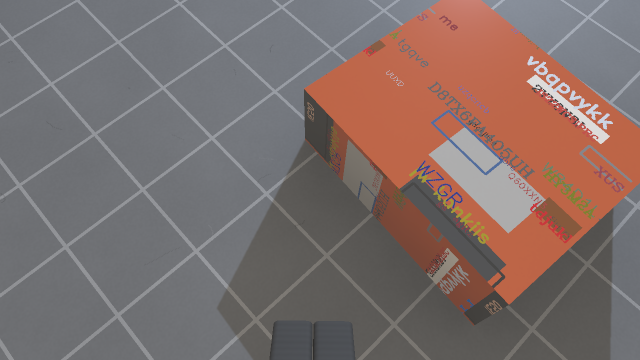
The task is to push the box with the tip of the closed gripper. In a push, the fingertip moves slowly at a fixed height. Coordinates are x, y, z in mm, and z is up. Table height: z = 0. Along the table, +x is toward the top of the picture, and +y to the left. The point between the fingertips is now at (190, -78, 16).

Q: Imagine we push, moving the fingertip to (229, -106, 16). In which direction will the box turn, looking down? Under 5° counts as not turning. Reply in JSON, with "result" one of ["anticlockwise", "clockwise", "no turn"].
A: {"result": "no turn"}

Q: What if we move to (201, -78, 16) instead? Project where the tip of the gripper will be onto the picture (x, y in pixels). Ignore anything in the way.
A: (313, 289)

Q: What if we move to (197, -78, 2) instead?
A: (312, 315)

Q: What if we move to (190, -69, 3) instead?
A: (277, 342)

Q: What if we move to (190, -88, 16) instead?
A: (358, 337)

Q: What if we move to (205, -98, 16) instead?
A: (398, 271)
